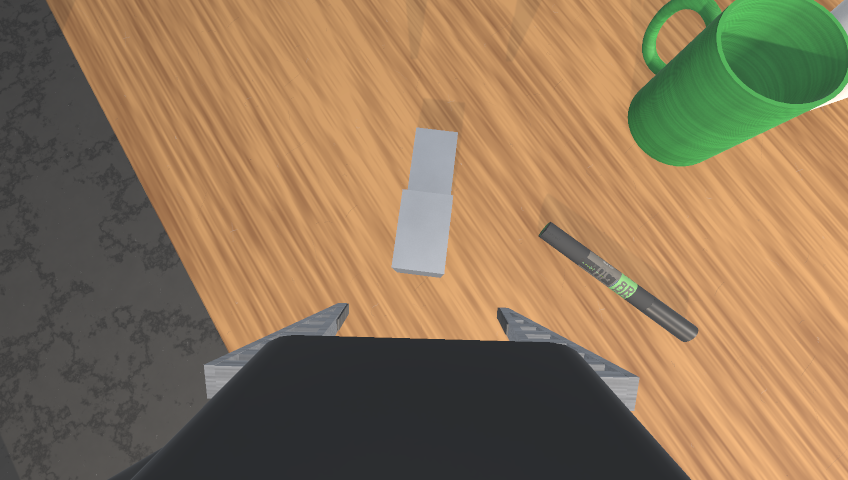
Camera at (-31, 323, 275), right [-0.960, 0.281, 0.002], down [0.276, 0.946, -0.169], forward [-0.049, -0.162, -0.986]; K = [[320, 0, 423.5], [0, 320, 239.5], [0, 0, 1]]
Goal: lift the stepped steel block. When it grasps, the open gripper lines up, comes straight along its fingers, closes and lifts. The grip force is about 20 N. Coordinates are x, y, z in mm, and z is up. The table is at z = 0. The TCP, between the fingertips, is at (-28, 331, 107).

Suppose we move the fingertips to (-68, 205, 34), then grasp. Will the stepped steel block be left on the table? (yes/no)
yes

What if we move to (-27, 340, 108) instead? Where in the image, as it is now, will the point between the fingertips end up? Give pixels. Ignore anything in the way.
(424, 329)

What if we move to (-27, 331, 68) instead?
(421, 308)

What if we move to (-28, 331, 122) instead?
(422, 312)

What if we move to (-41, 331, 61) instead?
(441, 301)

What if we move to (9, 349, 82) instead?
(369, 358)

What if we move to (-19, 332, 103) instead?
(406, 317)

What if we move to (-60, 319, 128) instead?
(481, 268)

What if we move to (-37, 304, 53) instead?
(424, 265)
